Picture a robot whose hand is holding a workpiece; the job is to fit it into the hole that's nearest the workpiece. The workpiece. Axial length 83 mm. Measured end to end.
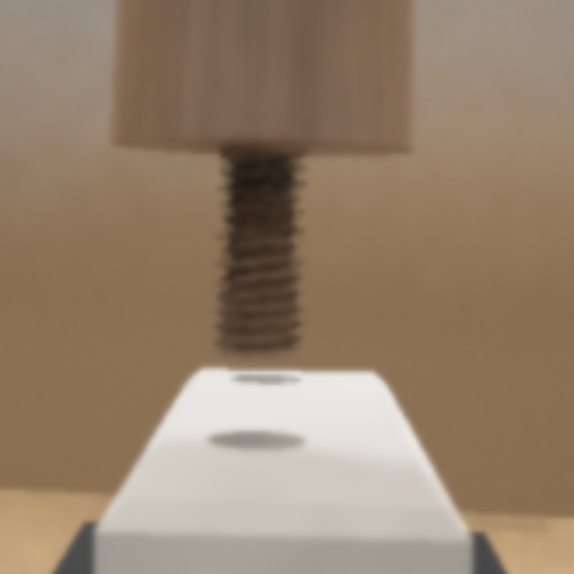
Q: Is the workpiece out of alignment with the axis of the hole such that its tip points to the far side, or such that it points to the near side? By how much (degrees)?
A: 0°
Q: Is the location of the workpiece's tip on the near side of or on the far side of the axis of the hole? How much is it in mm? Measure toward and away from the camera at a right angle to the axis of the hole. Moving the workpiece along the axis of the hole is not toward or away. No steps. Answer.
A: 0.0 mm
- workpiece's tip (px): [258, 353]
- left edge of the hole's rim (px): [206, 438]
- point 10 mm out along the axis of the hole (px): [259, 322]
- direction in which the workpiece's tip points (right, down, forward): [-0.02, 1.00, 0.07]
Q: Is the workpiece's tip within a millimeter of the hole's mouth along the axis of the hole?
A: no
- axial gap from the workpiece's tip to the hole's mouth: 7.4 mm
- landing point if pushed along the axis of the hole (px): [256, 439]
